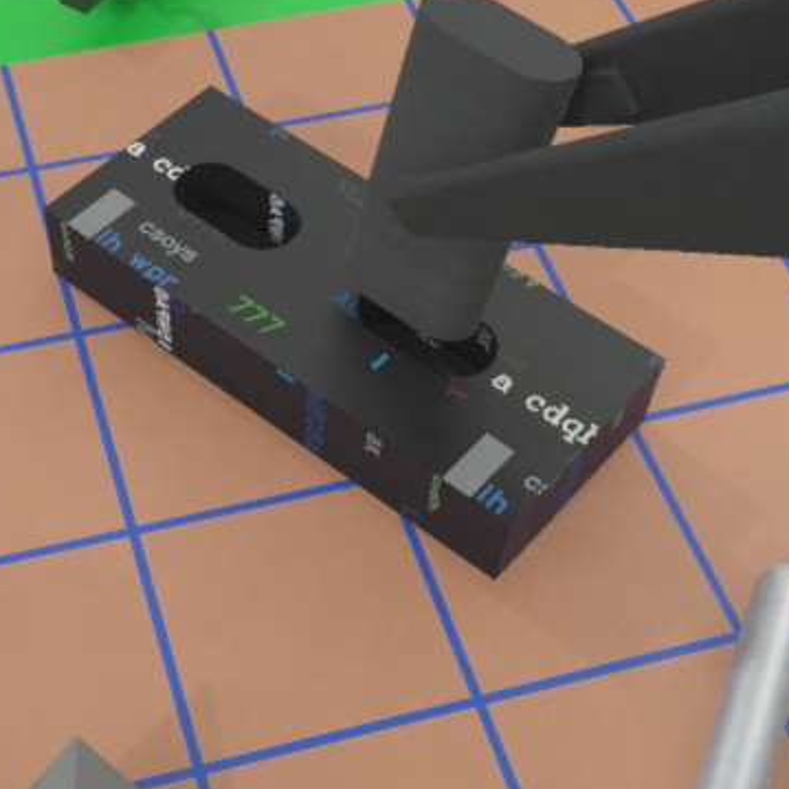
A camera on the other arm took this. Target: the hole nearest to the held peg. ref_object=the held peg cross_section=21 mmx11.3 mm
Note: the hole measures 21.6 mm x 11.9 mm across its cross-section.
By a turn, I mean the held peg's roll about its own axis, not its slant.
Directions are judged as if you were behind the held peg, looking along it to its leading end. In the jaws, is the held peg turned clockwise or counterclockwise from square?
Clockwise
